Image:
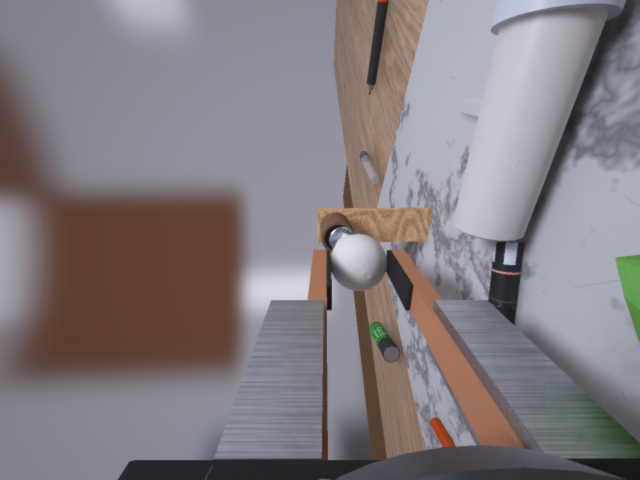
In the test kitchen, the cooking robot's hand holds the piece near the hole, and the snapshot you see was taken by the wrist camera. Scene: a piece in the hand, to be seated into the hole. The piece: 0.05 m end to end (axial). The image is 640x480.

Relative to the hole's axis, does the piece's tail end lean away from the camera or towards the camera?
Away
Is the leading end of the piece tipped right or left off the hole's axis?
Left
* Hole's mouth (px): [338, 238]
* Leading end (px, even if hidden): [341, 238]
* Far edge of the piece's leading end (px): [344, 248]
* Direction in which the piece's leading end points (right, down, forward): [-0.18, -0.37, 0.91]
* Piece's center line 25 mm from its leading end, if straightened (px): [346, 253]
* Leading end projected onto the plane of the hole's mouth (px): [341, 237]
